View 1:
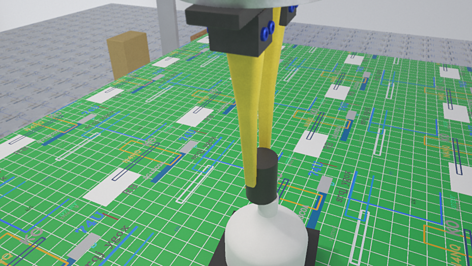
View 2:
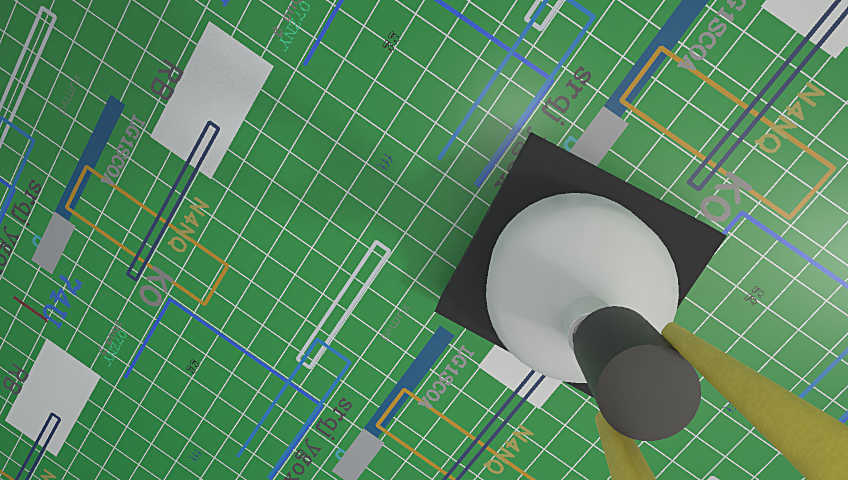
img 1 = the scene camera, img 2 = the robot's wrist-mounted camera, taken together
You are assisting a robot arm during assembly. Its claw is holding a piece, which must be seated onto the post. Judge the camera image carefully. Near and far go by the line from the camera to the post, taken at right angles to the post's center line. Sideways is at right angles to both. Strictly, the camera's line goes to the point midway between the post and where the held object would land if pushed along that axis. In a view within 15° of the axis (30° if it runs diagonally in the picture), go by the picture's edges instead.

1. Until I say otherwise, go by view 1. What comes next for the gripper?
Swing the piece's tail end 5° to the far side, pivoting on its leading end. Move the piece 5 mm right. Then slide it straight on.
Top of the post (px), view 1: [268, 195]
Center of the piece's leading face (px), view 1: [261, 193]
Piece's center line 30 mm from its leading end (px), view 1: [261, 159]
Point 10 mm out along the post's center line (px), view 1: [269, 183]
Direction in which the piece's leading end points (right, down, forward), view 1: [0.04, 0.80, 0.60]
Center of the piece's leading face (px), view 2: [613, 344]
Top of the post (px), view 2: [594, 337]
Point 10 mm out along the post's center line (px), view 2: [600, 352]
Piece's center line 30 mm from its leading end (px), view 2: [646, 390]
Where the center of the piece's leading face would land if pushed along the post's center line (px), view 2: [613, 343]
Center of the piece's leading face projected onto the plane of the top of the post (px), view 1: [261, 195]
